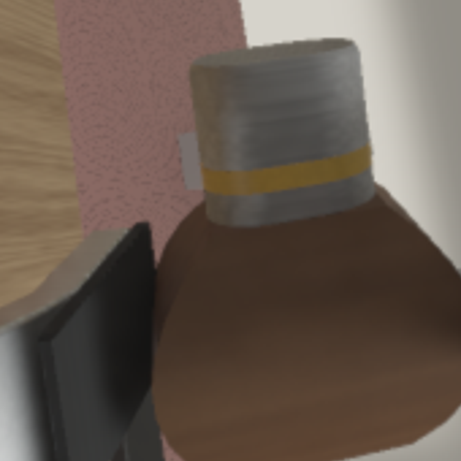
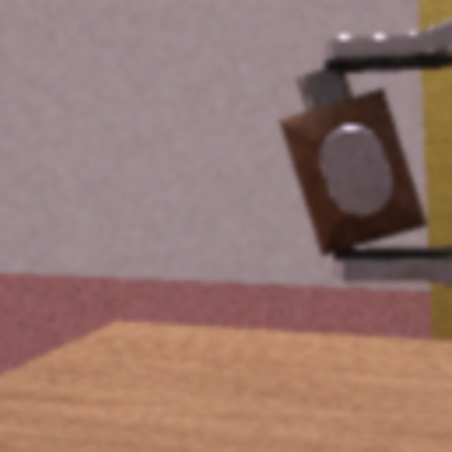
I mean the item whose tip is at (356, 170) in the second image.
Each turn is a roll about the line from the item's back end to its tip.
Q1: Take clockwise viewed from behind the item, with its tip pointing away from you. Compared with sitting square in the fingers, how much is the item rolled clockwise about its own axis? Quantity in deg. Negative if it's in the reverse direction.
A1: 15
